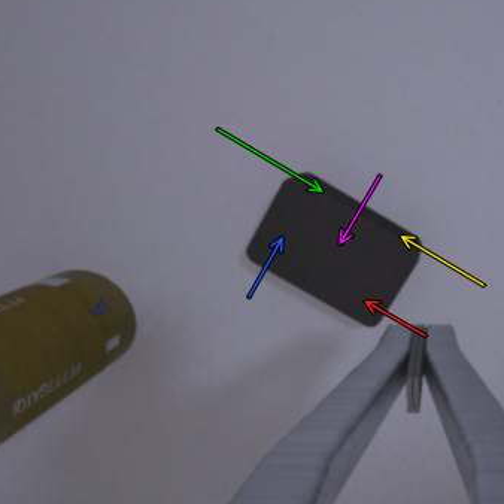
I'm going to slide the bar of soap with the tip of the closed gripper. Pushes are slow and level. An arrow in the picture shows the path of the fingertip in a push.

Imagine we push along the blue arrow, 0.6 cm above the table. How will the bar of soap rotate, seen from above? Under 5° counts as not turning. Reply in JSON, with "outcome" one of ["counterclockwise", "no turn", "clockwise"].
{"outcome": "clockwise"}

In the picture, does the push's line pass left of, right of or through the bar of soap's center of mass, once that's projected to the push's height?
Left of it

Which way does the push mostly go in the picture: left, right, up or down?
up

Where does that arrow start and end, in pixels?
From (249, 296) to (281, 238)
